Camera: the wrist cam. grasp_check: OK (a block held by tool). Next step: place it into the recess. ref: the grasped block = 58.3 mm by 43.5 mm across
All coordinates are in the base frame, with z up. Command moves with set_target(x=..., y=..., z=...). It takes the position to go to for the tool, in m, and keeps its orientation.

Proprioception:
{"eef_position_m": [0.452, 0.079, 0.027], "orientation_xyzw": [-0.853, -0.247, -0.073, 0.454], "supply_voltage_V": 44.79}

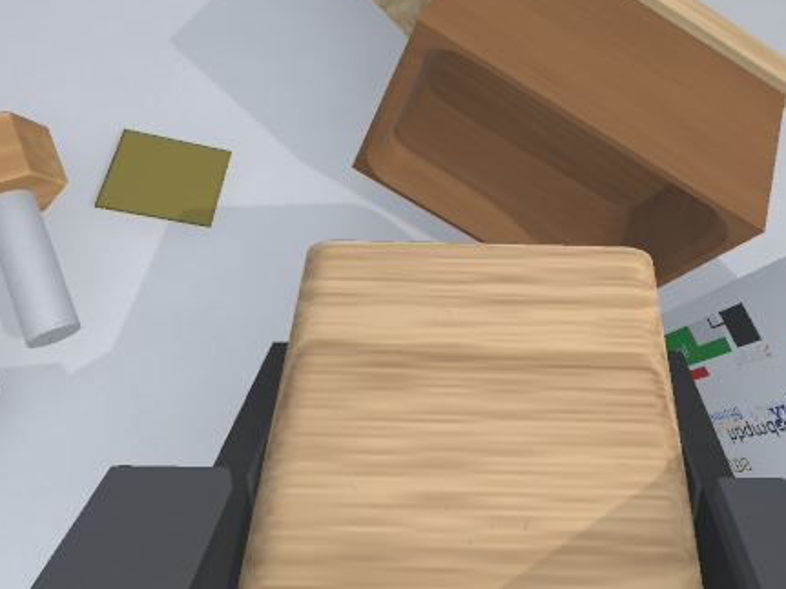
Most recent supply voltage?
44.79 V
